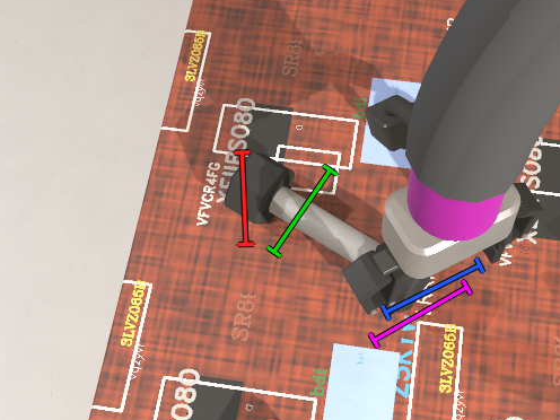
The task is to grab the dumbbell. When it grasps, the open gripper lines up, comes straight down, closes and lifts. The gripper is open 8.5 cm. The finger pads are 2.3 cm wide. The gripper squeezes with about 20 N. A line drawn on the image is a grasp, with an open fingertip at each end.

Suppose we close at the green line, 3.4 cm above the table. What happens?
It slips out of the fingers as they lift.
